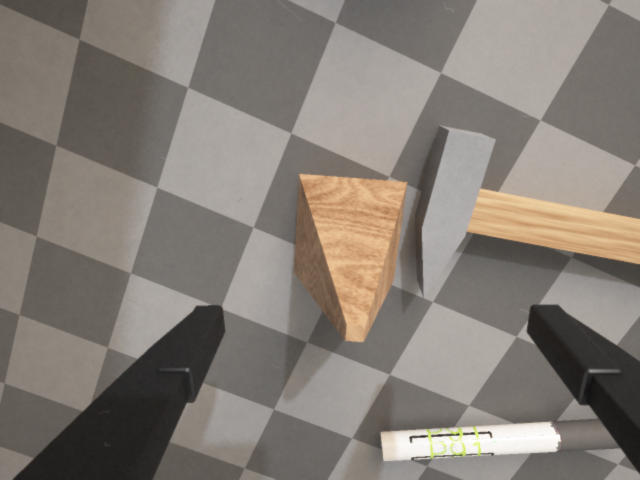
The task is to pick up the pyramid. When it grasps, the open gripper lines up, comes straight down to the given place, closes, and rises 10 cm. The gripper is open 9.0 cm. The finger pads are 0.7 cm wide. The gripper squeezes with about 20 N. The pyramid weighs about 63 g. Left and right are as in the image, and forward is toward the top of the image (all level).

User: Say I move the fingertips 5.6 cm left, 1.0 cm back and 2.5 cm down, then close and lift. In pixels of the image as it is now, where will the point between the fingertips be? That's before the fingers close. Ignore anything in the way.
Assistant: (213, 306)

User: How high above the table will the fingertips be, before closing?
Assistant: 7.5 cm

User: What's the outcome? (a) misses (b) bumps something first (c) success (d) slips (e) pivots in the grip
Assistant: b
